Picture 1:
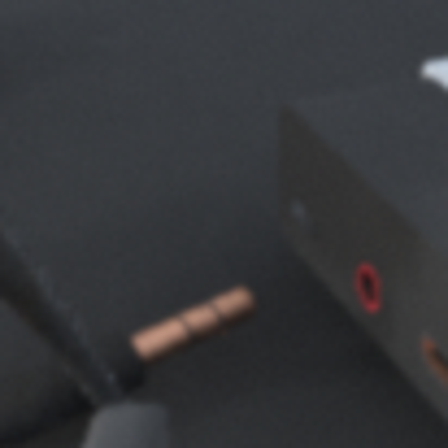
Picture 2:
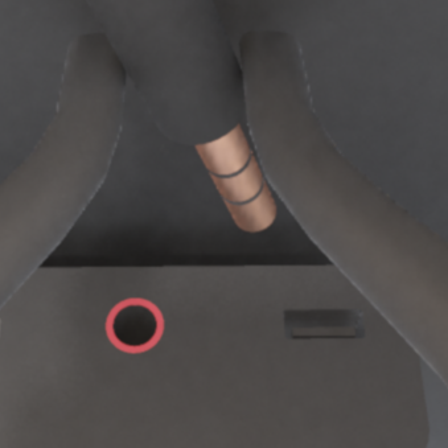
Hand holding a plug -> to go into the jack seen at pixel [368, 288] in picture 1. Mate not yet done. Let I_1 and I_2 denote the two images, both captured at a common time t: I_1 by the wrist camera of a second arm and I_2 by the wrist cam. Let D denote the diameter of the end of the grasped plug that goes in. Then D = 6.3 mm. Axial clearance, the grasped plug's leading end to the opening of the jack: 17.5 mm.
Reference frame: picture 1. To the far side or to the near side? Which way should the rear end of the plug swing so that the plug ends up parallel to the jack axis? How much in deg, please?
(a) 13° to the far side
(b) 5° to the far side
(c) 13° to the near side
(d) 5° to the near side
a
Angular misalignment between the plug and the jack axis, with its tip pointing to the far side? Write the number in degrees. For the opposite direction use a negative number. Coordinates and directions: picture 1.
13
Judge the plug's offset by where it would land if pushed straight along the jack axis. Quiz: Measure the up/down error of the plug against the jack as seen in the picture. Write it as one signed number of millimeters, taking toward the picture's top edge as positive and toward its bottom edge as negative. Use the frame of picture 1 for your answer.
+3 mm
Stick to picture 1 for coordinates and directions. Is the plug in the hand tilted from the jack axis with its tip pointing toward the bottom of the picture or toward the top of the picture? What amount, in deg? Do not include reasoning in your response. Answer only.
9° up
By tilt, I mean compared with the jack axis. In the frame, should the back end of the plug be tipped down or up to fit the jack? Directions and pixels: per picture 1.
up
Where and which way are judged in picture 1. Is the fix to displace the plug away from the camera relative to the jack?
No
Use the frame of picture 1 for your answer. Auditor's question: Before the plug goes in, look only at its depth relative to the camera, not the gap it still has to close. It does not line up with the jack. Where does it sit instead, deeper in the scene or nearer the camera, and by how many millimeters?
Deeper in the scene, 20 mm
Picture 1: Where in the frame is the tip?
(249, 302)
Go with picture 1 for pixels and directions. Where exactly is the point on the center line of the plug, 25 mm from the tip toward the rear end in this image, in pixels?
(148, 348)
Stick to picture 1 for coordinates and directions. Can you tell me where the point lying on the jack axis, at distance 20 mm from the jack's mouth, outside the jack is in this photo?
(274, 311)
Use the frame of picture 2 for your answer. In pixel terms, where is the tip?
(256, 215)
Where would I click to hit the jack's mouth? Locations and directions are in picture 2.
(134, 325)
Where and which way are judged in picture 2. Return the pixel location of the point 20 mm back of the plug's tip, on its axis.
(221, 144)
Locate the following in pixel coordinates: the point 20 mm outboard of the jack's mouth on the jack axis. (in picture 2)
(128, 267)
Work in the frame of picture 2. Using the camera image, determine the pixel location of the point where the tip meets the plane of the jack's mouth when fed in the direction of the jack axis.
(250, 268)
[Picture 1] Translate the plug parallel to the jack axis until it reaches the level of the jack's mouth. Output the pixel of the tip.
(326, 283)
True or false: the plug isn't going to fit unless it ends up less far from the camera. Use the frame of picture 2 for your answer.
True
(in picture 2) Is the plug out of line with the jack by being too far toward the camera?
No
